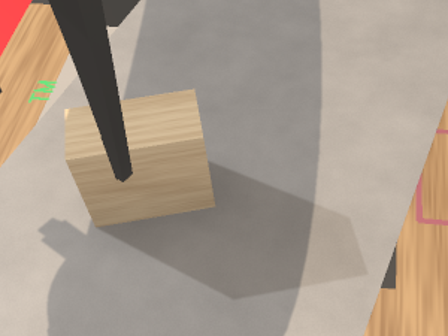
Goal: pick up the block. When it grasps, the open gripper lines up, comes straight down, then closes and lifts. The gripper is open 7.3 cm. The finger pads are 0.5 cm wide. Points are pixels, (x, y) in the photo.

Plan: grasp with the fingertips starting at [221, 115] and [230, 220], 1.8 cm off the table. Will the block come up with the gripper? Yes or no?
No
